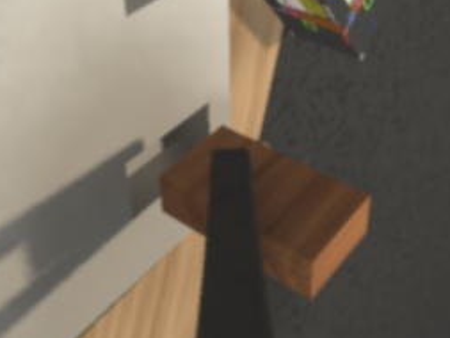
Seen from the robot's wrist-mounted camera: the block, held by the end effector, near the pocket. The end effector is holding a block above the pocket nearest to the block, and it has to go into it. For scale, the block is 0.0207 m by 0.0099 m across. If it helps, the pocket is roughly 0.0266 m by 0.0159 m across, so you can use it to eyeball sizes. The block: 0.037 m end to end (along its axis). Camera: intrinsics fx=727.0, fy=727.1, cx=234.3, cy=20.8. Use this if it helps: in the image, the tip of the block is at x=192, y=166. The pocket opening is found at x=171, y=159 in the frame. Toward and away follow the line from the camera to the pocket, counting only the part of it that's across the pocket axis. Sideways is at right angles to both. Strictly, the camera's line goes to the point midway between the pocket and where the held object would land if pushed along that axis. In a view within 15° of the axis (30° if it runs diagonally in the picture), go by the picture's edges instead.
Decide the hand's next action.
It's lined up and straight, so slide it straight in.

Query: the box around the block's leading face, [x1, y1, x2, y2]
[158, 124, 223, 211]

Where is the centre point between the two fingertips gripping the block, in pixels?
x=231, y=180

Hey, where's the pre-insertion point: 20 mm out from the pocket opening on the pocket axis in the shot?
x=243, y=198

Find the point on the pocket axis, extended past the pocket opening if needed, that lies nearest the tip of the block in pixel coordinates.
x=193, y=171

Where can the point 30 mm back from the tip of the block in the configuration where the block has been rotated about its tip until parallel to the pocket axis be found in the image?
x=309, y=229

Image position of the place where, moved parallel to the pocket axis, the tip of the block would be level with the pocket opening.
x=170, y=154
